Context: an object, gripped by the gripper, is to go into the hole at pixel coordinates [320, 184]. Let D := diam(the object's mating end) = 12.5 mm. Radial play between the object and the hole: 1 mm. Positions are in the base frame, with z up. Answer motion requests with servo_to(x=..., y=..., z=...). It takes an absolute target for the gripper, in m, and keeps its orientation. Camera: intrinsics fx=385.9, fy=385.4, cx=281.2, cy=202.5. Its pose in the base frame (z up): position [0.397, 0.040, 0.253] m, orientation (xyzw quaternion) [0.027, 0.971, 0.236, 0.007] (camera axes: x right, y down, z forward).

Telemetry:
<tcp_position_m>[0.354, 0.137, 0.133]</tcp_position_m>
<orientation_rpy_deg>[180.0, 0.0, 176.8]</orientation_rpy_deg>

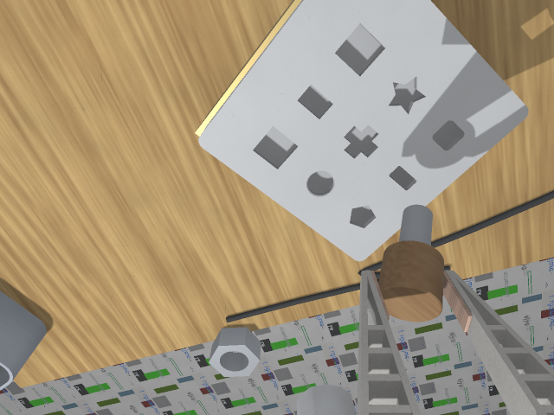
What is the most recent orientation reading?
[180.0, 0.0, 176.8]

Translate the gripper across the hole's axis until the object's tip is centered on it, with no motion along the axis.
servo_to(x=0.393, y=0.140, z=0.133)
